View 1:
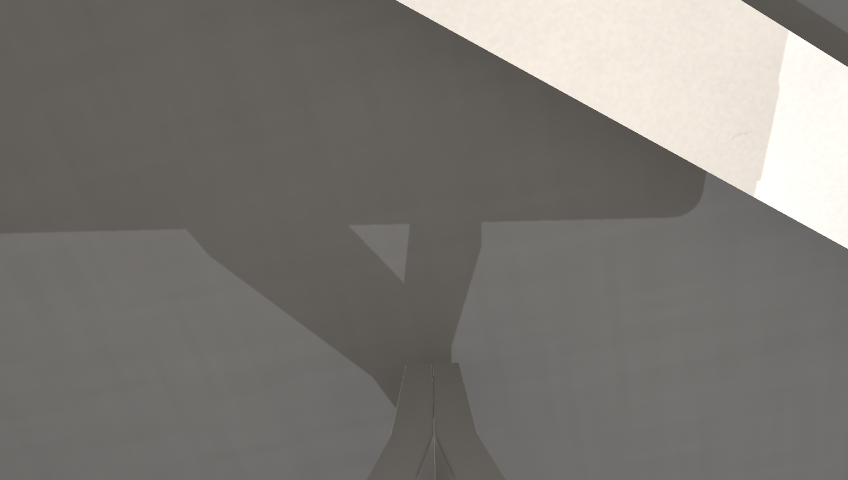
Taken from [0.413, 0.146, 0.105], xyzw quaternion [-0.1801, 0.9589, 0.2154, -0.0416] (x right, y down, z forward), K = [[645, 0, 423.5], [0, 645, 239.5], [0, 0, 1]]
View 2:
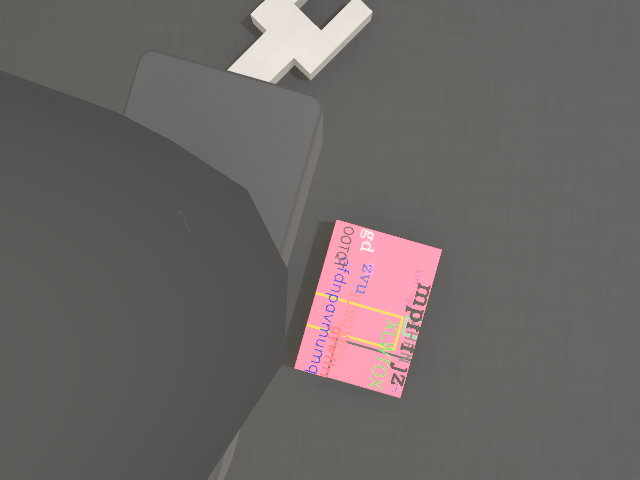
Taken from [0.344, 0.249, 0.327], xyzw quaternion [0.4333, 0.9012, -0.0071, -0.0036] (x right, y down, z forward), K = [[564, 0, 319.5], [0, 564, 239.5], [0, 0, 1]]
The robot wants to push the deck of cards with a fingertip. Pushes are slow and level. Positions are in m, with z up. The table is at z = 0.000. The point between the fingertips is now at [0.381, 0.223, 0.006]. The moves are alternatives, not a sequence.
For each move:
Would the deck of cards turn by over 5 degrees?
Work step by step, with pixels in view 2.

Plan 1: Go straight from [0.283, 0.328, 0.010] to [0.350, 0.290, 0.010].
Center of mass: [367, 307]
Path: [496, 253] to [368, 303]
Looking along the push, its line passes 0.002 m right of the center of mass.
The fingertip meets that side 37° from head-on, so it slides along it, and the force ends up right of the center of mass.
That turns it counterclockwise.
Answer: Yes.

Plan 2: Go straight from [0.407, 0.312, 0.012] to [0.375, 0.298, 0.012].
Center of mass: [367, 307]
Path: [336, 408] to [353, 348]
Looking along the push, its line passes 0.002 m left of the center of mass.
That leaves almost no lever to turn it.
Answer: No.
